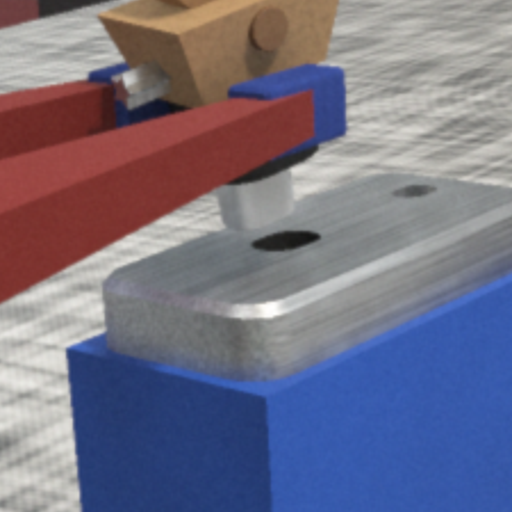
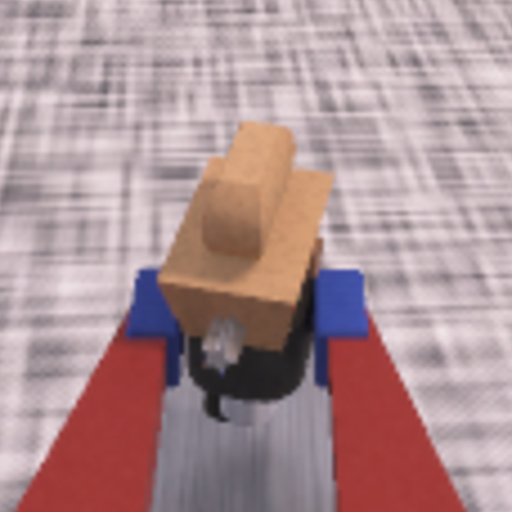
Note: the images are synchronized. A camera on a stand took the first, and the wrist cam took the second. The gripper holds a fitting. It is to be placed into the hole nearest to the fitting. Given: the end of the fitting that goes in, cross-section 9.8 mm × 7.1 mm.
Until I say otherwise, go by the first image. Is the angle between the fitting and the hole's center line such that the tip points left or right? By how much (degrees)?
right, 6.3 degrees

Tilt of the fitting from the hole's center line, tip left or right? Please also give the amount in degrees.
right, 6.3 degrees

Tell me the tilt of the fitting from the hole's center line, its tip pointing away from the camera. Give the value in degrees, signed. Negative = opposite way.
+8.0

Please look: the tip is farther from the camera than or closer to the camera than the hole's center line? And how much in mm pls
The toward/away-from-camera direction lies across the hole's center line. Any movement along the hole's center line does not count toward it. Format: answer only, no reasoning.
closer, 8 mm

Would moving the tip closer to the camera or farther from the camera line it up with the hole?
farther

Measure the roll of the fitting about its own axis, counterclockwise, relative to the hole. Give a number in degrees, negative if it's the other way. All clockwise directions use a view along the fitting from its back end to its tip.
-12.6

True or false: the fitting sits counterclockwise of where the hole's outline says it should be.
False.

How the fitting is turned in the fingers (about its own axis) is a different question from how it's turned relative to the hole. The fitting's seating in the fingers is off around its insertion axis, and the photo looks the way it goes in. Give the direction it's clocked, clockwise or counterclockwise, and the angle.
clockwise, 12.6°
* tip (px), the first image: (259, 215)
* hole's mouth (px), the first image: (286, 240)
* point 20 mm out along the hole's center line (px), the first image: (278, 84)
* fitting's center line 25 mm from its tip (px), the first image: (225, 17)
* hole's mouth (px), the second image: (230, 399)
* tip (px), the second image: (250, 400)
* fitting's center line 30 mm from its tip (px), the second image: (250, 212)
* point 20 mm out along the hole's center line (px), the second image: (229, 267)
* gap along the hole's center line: 6 mm
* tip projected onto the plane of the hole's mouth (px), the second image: (250, 438)
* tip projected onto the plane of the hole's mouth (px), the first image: (261, 260)

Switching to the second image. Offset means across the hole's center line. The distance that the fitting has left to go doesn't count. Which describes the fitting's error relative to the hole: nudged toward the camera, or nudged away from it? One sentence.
It's nudged toward the camera.
